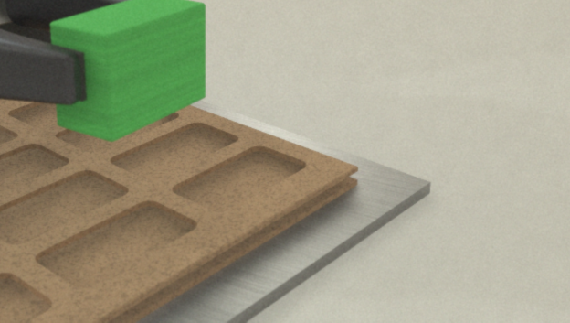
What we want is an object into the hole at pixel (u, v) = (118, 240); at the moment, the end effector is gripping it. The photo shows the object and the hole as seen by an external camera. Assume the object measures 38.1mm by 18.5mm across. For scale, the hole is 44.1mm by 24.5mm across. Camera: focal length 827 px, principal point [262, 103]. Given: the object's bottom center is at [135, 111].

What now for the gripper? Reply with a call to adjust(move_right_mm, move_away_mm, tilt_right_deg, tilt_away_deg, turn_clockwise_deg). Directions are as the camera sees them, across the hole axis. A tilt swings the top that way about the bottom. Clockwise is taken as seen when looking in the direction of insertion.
adjust(-7.5, 10.8, -3, -2, 10)

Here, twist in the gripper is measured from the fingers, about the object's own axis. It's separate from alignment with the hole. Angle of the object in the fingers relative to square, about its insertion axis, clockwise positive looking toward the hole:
-2.7°
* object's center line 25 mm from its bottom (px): [131, 16]
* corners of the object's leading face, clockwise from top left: [55, 126], [154, 84], [207, 97], [112, 143]
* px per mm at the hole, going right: 3.5
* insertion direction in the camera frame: [0.02, 0.92, 0.39]
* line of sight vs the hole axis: 58.4°
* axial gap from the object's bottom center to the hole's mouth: 44.6 mm
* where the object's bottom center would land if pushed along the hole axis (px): [147, 257]
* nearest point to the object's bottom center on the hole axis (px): [105, 97]
